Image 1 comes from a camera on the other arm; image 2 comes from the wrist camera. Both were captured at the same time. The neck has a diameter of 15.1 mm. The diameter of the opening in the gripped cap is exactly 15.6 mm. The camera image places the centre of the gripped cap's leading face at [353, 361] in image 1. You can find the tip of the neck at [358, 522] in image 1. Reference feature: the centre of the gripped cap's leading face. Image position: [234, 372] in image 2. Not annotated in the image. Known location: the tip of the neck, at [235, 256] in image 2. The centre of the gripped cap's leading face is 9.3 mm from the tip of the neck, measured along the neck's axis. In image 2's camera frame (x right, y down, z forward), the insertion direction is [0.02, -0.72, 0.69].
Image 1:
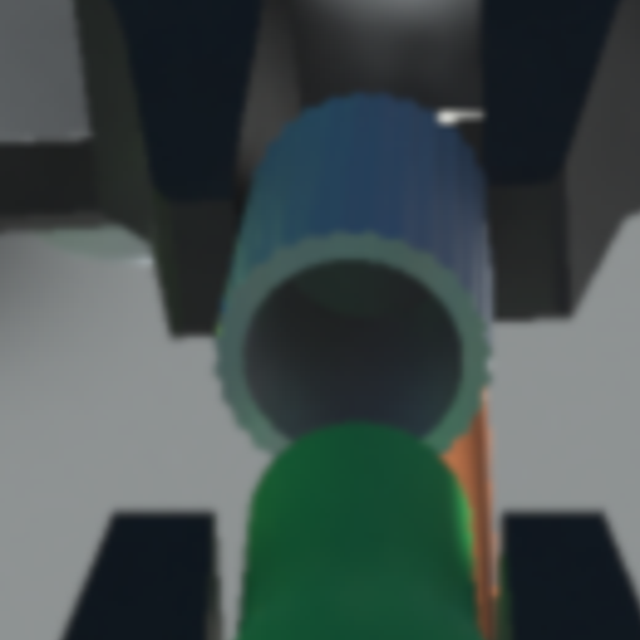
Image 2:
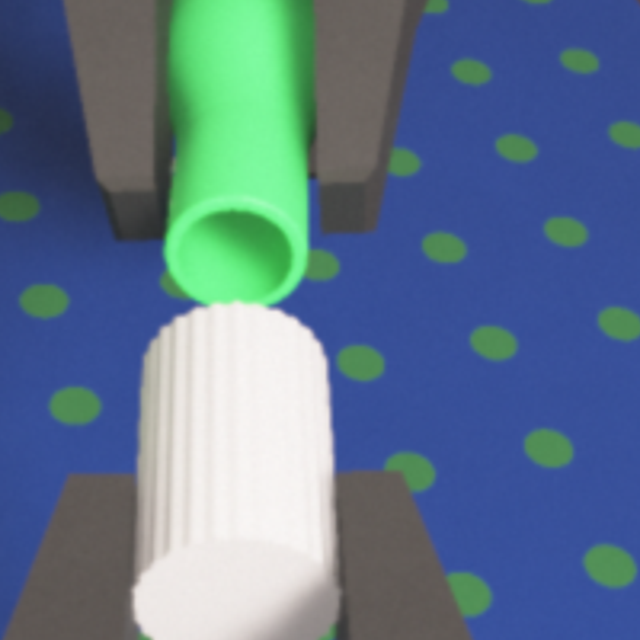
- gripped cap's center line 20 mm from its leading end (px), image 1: [364, 258]
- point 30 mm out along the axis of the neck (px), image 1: [358, 364]
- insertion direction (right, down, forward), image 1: [0.03, 0.41, -0.91]
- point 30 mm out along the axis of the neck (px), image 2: [223, 451]
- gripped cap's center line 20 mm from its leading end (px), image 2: [236, 513]
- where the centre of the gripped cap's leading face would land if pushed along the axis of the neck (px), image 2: [237, 317]
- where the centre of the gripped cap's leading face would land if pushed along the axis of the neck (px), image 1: [352, 411]

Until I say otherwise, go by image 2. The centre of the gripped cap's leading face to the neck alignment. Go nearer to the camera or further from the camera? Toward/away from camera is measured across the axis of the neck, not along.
nearer

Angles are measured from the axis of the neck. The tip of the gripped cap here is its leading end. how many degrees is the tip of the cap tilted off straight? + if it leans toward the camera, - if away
+2.3°

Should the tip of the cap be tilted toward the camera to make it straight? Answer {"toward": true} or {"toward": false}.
{"toward": false}

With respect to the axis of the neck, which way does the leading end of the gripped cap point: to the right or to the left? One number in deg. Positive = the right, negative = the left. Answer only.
-2.8

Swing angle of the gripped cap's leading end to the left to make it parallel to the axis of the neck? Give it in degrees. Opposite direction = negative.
-2.8
